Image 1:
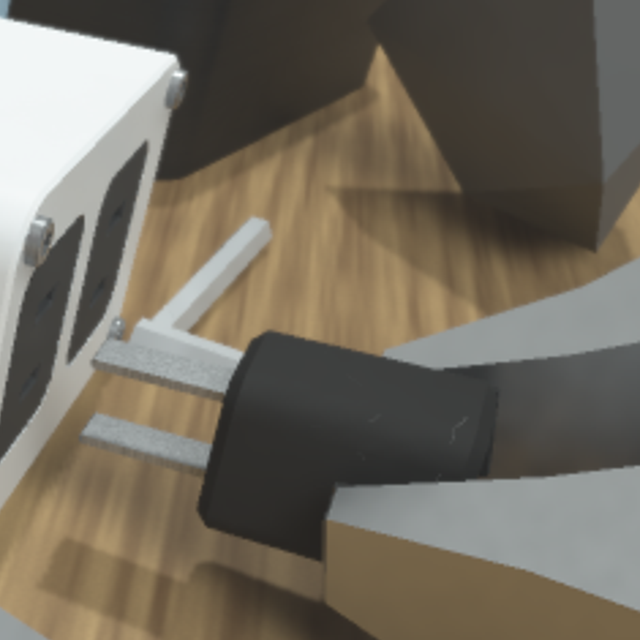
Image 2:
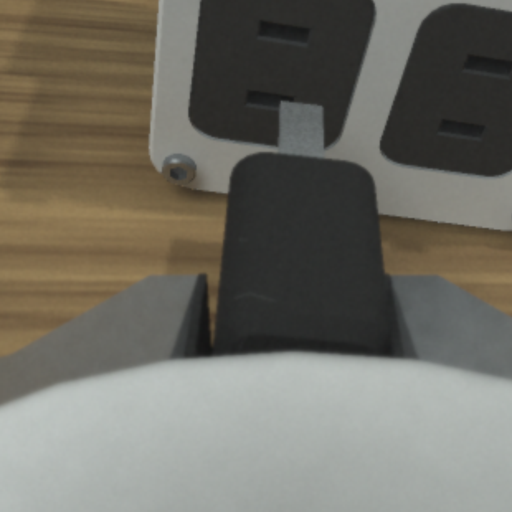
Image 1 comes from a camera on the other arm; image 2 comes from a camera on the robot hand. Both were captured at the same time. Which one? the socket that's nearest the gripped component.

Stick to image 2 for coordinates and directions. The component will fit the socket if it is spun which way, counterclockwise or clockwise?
clockwise

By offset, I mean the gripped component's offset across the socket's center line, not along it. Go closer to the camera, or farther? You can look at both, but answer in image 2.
Closer.

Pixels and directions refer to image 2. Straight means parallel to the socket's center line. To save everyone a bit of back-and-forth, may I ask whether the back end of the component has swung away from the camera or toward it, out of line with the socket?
Toward

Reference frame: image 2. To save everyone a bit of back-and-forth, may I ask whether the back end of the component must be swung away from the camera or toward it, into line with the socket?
Away

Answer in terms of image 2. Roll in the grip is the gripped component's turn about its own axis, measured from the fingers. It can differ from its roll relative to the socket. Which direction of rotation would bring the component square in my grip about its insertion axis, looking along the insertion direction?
Counterclockwise

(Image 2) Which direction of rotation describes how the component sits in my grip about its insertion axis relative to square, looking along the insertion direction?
Clockwise

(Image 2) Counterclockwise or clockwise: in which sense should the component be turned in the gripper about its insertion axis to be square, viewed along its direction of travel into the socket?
Counterclockwise

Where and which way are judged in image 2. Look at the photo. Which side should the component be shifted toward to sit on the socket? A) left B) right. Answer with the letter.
A

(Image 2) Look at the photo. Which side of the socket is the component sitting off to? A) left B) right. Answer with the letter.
B
